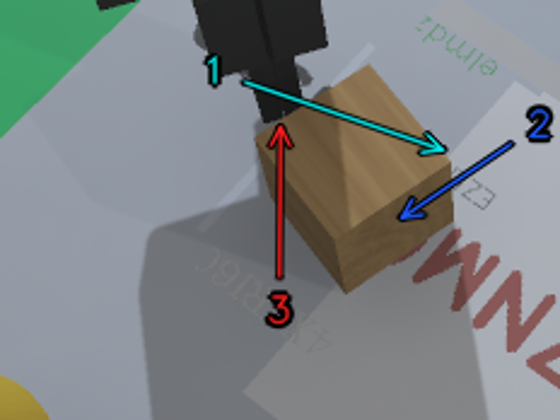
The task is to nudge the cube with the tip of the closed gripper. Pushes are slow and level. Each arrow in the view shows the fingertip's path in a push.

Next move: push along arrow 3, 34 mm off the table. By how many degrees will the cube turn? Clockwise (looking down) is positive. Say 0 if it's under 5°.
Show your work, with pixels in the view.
The push goes from [279, 277] to [280, 126].
In the view, it goes mostly up.
The center of mass is at [357, 180]. Projected to the push's height, it's at [354, 164].
The push's line passes left of the center of mass.
Pushing up, left of the center of mass, turns it clockwise.
Answer: 27
